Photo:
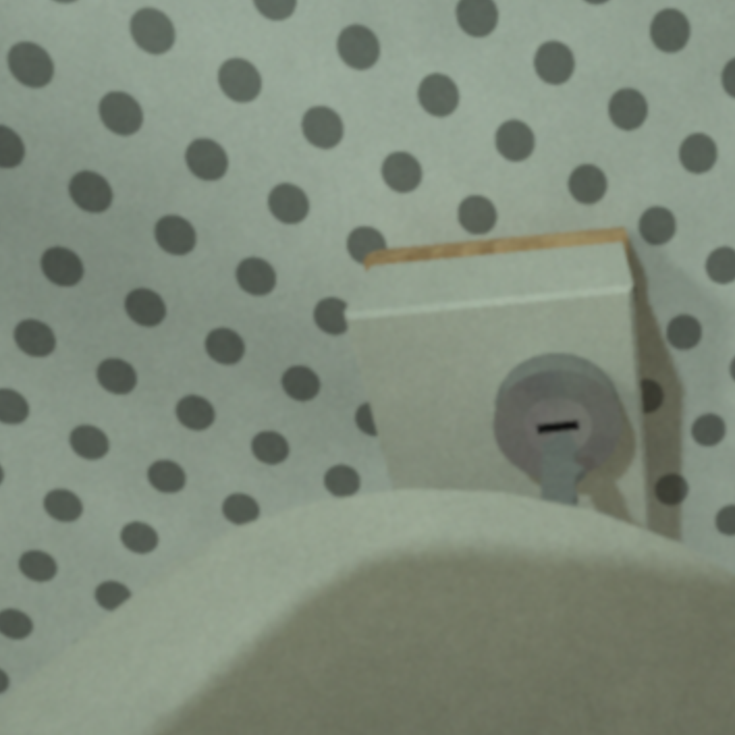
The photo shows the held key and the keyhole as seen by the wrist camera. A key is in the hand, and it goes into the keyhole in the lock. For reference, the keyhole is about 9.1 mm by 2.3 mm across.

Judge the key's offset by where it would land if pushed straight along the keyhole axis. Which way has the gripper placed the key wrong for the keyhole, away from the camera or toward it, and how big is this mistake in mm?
Toward the camera, 3 mm.
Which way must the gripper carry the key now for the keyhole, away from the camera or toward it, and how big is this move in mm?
Away from the camera, 3 mm.
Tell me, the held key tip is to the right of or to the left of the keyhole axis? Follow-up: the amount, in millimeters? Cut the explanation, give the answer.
1 mm right
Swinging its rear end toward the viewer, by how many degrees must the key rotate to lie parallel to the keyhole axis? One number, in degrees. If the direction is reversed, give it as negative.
0
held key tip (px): (563, 437)
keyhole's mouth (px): (558, 427)
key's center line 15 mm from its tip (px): (565, 478)
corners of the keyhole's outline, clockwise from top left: (536, 424), (578, 420), (579, 429), (538, 433)
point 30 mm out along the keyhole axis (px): (559, 508)
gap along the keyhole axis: 9 mm
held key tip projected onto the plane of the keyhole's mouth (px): (563, 416)
